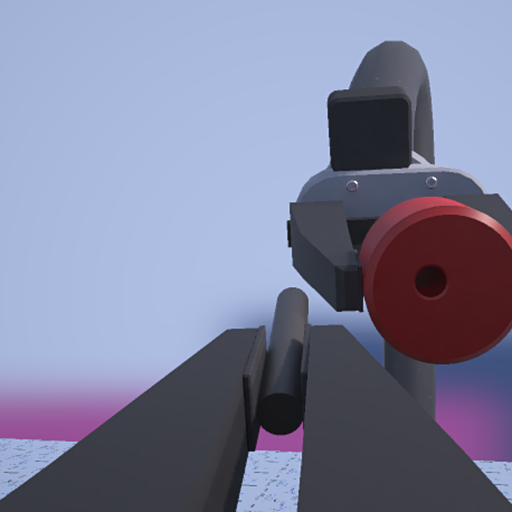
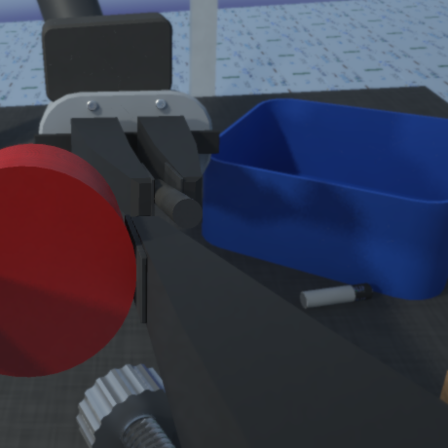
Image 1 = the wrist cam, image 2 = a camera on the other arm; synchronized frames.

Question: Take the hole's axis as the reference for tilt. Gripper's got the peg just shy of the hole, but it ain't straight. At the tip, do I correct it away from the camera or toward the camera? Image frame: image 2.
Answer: Away
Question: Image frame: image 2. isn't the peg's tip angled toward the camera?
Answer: yes
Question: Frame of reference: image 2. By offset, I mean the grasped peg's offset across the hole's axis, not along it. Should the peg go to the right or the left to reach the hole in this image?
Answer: The left
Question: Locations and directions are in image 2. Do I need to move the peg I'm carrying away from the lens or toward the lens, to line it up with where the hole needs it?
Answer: I need to move it toward the lens.
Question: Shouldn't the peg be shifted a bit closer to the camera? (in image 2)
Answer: Yes
